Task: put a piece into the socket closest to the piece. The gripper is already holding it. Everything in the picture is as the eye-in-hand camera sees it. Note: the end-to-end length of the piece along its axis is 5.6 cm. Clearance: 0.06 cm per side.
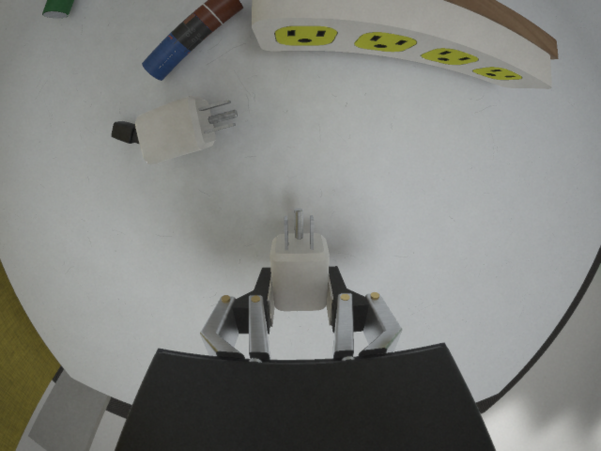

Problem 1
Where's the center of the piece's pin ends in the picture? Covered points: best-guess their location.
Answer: [298, 213]
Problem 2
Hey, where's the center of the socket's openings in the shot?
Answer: [305, 36]
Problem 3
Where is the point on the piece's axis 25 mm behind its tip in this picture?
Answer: [299, 256]
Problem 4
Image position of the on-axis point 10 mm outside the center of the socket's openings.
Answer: [305, 56]
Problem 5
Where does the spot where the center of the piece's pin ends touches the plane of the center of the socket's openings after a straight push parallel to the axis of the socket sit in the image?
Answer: [295, 36]
